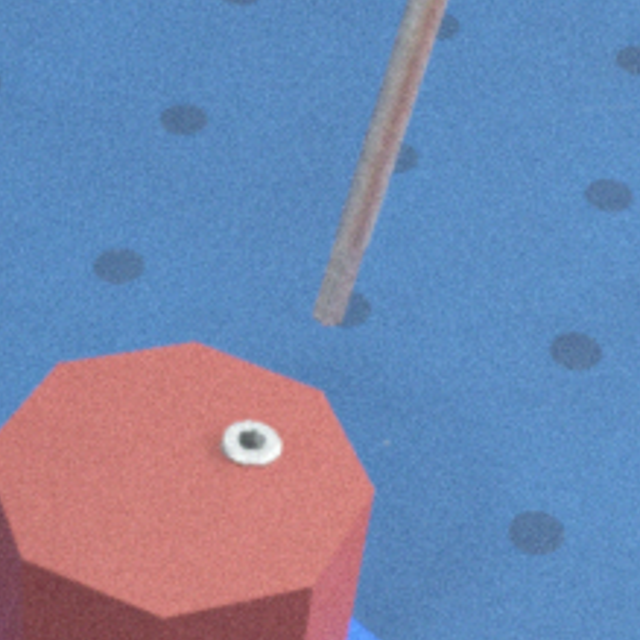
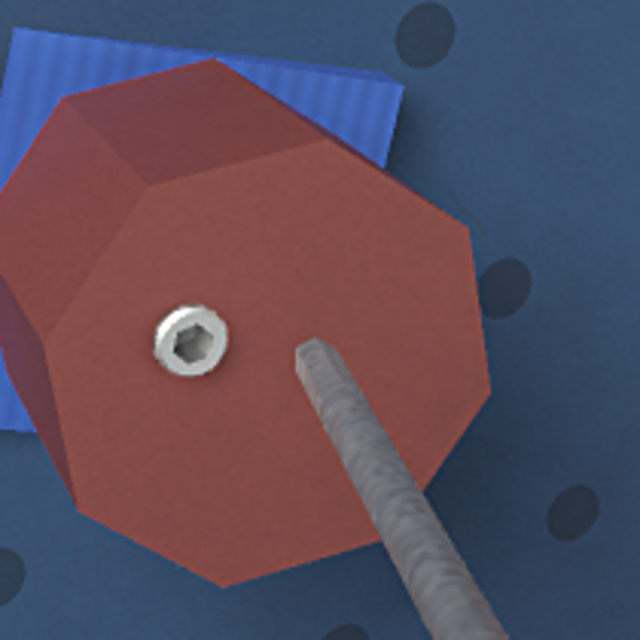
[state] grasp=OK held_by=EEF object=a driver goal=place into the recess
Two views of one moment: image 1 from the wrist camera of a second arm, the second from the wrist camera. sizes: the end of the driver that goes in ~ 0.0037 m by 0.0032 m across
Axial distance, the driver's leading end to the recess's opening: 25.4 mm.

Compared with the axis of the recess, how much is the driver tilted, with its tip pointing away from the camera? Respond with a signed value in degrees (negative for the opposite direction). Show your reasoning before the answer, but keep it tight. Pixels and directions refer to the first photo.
If it were straight, the driver would be seen about 51° from end-on
It's seen about 59° from end-on
Its tail end leans 59 - 51 = 8° farther from the camera, so its tip points closer to the camera
=> -8
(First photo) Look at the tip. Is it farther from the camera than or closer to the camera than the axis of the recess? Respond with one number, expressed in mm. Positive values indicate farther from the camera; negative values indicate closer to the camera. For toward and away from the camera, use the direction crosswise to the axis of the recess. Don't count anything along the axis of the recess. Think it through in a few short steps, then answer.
The first photo: tip at [326, 318], recess at [251, 439]
The second photo: tip at [314, 357], recess at [193, 344]
Let g be the gap along the axis, d the offset away from the first photo's camera, and s the offset to the right in the first photo
s ≈ 6.9 mm
In the first photo it looks 14.0 mm out along the axis: 0.72 g + 0.69 d - 0.01 s = 14.0
In the second photo it looks 6.9 mm across the axis (right is positive): -1.0 d + 0.1 s = 6.9
Solving: g = 25.5 mm, d = -6.2 mm
=> -6.2
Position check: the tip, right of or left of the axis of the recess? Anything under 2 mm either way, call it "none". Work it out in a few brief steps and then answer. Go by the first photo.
Tip at [326, 318], recess at [251, 439]
Gap along the axis ≈ 25.4 mm
Pushed straight in, it lands at [303, 483]
Its miss has a component of 57.3 px right
Scale that way ≈ 8.33 px/mm
Offset = 57.3 / 8.33 = 6.9 mm
=> right
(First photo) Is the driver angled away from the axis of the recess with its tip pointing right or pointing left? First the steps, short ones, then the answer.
Tip at [326, 318]
30 mm back along its center line: [406, 66]
If it were straight, that would be at [360, 76]
The difference has a component of 45.4 px right
At about 10.27 px/mm, that's 45.4 / 10.27 = 4.4 mm
Its tail end leans asin(4.4 / 30) = 8° that way, so its tip points left
=> left
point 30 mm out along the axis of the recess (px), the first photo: [272, 240]
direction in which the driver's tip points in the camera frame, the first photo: [-0.29, 0.72, 0.63]
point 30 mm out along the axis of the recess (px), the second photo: [311, 490]
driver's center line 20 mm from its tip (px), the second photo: [370, 458]
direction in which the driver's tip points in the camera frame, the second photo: [0.00, -0.18, 0.98]
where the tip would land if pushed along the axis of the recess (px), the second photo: [213, 251]
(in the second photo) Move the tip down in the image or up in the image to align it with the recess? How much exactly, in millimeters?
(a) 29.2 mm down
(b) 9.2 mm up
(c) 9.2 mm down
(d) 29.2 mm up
c
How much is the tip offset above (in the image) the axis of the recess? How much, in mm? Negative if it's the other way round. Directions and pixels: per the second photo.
9.2
